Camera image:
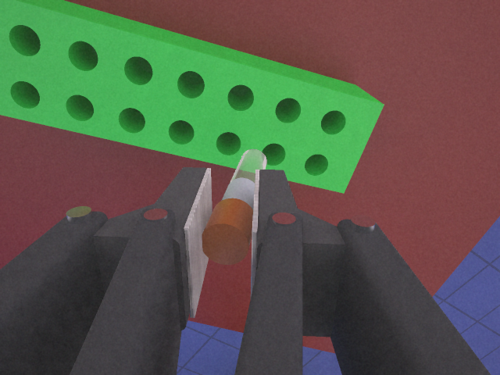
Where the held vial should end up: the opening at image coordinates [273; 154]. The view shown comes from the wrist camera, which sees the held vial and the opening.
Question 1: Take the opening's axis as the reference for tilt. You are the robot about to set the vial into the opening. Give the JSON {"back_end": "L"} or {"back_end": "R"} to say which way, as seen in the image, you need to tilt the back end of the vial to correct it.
{"back_end": "R"}
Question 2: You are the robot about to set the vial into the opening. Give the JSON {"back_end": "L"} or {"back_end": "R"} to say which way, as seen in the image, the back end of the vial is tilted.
{"back_end": "L"}
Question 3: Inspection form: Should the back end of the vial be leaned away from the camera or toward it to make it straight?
The back end should be leaned 5.1° away from the camera.
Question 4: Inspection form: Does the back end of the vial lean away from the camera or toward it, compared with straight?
The back end leans 5.1° toward the camera.
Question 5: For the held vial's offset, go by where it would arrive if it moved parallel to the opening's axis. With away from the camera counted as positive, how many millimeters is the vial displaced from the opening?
-7 mm
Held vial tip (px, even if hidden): (254, 160)
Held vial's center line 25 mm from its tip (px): (244, 188)
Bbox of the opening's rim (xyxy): [261, 143, 285, 165]
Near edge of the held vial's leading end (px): (251, 149)
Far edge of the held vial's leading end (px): (256, 171)
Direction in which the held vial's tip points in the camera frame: [0.14, -0.43, 0.89]
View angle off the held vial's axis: 22.5 deg
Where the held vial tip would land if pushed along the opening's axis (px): (251, 144)
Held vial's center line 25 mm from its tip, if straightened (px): (259, 191)
